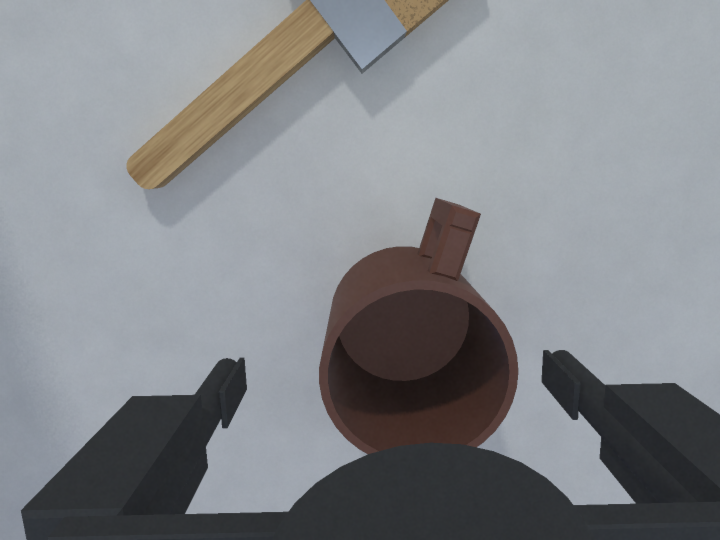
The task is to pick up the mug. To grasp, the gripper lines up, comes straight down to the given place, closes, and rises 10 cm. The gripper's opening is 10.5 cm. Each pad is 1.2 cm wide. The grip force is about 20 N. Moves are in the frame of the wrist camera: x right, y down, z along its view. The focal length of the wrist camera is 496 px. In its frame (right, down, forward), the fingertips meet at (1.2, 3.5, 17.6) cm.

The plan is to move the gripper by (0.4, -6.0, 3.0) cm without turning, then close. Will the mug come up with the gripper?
Yes.

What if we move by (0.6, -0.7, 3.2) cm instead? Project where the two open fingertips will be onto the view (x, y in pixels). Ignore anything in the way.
(277, 340) and (528, 333)

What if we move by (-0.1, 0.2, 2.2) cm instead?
(257, 366) and (519, 360)

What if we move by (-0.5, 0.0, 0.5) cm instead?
(234, 370) and (522, 363)

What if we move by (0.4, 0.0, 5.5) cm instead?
(281, 348) and (506, 343)

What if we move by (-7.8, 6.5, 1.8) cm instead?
(57, 529) and (324, 523)

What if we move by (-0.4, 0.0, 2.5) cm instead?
(250, 360) and (509, 354)

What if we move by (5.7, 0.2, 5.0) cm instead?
(395, 355) and (626, 349)
